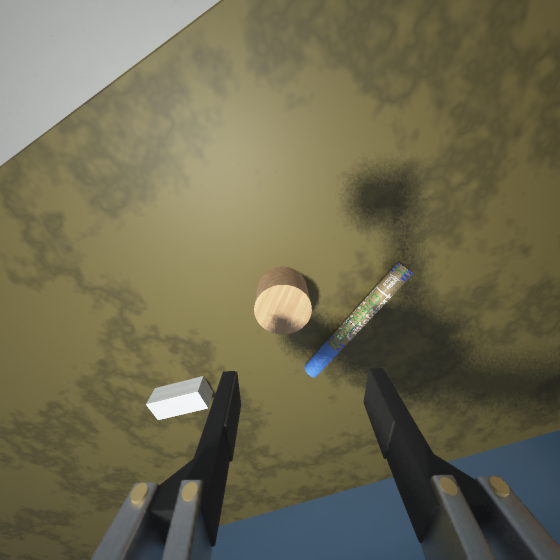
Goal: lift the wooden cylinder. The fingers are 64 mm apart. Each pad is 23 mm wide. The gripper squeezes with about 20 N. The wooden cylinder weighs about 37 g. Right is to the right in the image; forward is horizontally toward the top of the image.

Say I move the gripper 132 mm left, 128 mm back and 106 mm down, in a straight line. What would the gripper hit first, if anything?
The plastic block
